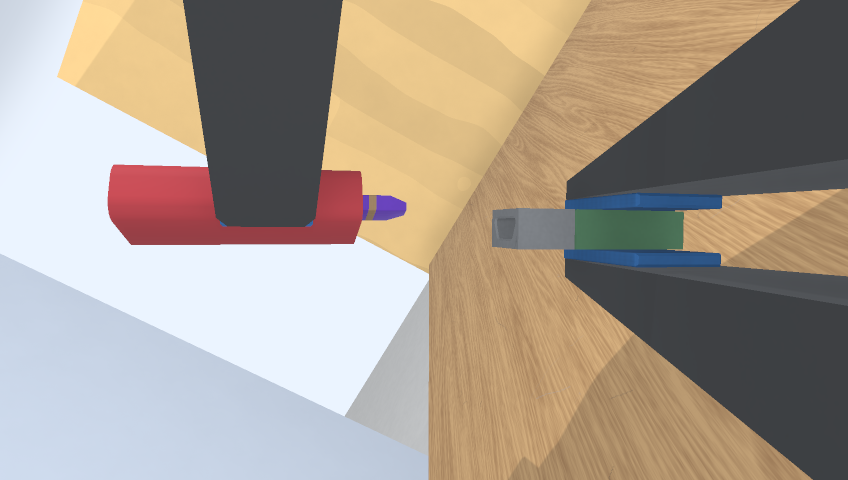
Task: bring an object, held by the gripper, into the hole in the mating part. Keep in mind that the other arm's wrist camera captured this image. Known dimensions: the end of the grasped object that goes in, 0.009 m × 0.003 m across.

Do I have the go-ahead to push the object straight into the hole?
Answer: Not yet. Turn the object 20° clockwise, as seen from its back end. Move the object 3.6 mm down in the image and 16.2 mm toward the camera. Then push it straight in.
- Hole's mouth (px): [504, 228]
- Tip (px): [404, 209]
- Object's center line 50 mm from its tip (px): [155, 207]
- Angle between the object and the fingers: 90°
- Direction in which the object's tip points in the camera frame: [0.97, 0.00, 0.24]
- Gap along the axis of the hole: 16.7 mm
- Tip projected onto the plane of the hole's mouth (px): [477, 211]
